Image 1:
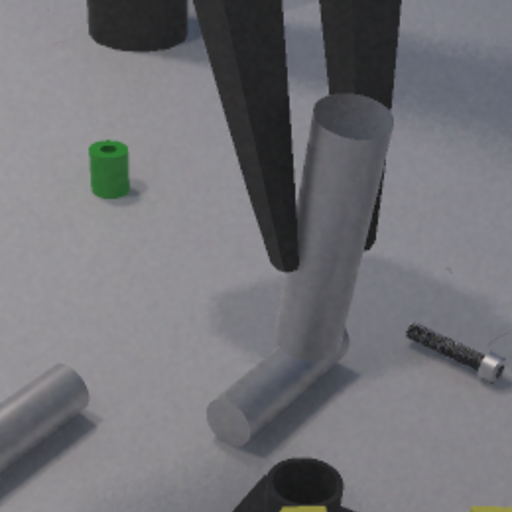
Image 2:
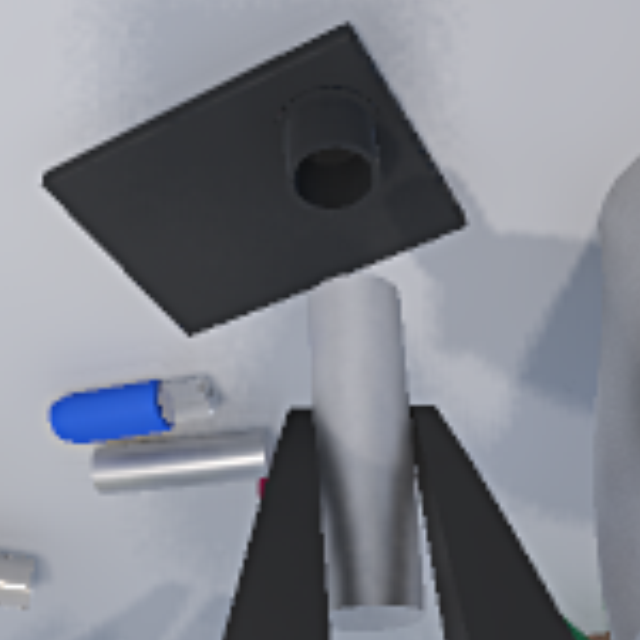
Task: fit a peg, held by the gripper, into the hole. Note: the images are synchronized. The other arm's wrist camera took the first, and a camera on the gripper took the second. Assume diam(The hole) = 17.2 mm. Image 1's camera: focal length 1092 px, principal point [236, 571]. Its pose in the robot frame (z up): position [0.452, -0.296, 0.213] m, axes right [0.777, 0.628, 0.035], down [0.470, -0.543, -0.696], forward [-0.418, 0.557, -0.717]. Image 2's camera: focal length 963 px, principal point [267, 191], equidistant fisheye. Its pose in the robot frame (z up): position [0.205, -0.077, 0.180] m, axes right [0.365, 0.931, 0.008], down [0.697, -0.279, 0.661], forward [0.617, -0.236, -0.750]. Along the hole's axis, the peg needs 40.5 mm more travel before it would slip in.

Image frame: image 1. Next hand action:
Tilt the peg's rear end 5 degrees left and 7 degrees to the far side, pivoting on its tip. Move the peg 2.9 mm right and 5.9 mm to the near side. Then slide it straight in.
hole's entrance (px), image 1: [304, 482]
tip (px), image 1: [307, 337]
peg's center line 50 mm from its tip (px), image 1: [346, 151]
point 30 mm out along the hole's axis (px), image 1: [314, 389]
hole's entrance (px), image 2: [333, 179]
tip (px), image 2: [354, 299]
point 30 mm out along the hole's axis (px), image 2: [342, 281]
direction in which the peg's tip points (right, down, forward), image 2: [0.00, -0.77, 0.64]
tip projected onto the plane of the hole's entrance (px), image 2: [340, 155]
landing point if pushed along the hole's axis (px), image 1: [295, 466]
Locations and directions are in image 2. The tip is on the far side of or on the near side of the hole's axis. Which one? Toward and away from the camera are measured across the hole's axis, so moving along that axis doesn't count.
near side
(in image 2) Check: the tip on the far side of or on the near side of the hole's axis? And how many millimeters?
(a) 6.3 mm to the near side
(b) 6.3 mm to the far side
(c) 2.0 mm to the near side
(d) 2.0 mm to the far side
a
